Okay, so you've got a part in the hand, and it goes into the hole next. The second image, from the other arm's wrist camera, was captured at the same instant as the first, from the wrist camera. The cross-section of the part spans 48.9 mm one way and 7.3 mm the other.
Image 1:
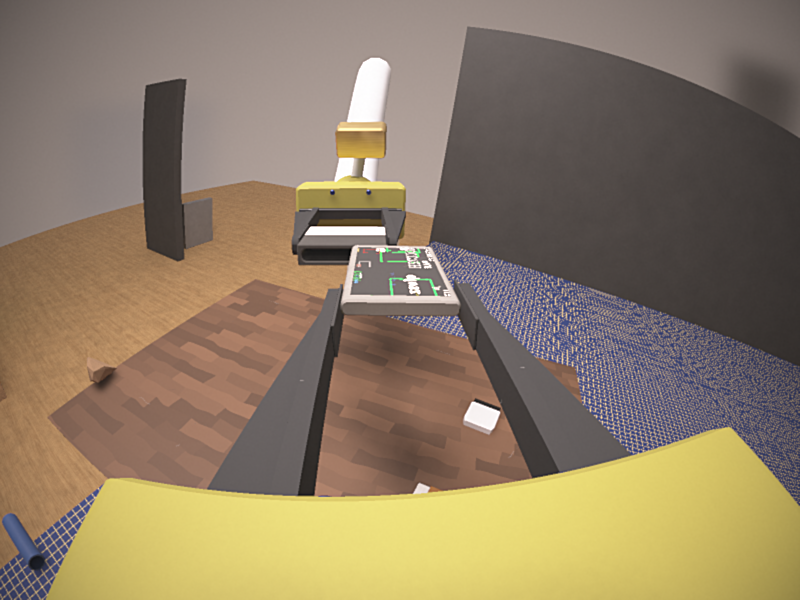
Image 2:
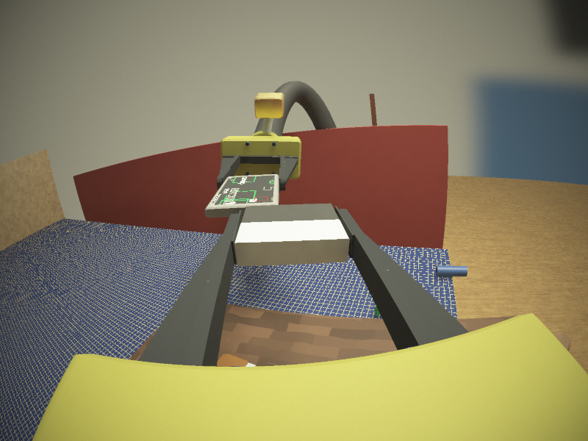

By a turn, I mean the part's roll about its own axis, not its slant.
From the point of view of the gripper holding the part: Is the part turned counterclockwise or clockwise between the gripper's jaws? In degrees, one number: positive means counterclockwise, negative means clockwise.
-4
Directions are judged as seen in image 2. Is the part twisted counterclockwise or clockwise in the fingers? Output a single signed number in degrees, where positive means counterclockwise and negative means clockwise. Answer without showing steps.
4
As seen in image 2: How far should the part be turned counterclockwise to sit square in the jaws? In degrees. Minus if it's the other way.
-4
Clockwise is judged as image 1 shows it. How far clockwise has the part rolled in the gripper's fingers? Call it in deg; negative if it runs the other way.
4
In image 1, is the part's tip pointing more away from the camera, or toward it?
Away
